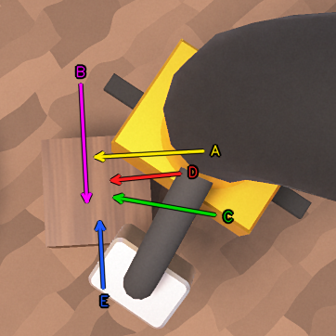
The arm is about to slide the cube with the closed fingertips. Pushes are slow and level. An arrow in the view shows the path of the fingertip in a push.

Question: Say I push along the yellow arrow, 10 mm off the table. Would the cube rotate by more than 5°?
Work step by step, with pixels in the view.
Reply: The push goes from (203, 151) to (95, 157).
In the view, it goes mostly left.
The center of mass is at (97, 194).
The push's line passes above the center of mass.
Pushing left, above the center of mass, turns it counterclockwise.
Answer: Yes.
